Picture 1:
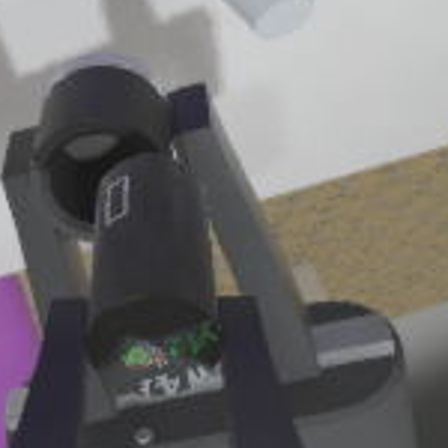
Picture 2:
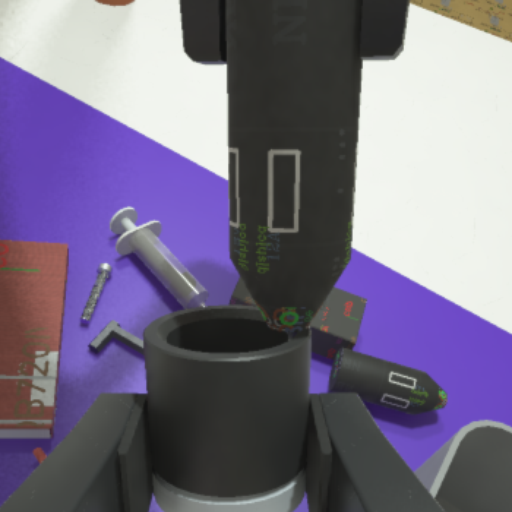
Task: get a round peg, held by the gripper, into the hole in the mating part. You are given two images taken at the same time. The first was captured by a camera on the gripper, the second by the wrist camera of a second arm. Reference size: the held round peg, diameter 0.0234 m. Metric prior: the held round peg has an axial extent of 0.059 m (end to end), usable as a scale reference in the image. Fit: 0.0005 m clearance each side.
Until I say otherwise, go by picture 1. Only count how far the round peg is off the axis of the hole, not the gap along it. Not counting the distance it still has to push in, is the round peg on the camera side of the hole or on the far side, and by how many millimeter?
On the camera side, 5.1 mm.
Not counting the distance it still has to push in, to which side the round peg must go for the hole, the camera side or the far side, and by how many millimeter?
To the far side, 5.1 mm.
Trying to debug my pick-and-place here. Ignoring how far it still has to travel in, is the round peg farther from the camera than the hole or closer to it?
Closer
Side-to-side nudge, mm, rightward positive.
-11.2 mm
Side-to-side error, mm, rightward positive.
11.2 mm
